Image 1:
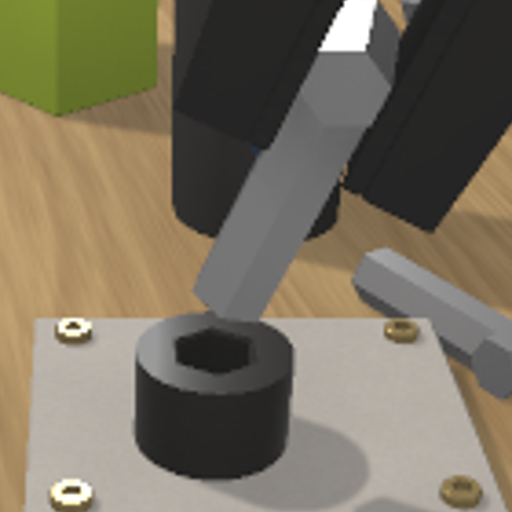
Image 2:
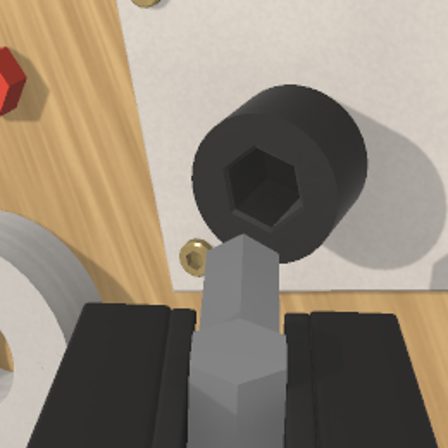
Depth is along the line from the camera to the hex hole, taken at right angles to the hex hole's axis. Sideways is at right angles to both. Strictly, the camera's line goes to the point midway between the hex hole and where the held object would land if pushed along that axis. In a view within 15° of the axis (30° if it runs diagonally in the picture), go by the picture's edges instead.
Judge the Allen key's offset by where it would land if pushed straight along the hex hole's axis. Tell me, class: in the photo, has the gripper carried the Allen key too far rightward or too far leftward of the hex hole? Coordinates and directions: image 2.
It has carried it too far rightward.
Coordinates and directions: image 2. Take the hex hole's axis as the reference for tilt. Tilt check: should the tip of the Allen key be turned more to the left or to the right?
right
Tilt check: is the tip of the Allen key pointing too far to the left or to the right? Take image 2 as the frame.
left
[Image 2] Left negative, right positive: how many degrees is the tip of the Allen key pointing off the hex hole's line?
-19°
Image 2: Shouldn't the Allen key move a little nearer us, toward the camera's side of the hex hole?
Yes
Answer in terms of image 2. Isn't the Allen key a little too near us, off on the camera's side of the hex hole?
No
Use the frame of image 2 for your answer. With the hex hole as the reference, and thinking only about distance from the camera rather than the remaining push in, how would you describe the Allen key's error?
Further from the camera than the target
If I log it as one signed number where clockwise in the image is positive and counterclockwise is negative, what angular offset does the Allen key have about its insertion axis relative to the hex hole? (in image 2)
14°
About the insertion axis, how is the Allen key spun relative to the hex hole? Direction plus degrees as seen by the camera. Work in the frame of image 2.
CW 14°
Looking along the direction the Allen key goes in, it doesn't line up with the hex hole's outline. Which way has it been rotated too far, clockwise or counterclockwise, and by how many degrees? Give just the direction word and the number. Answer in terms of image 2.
clockwise 14
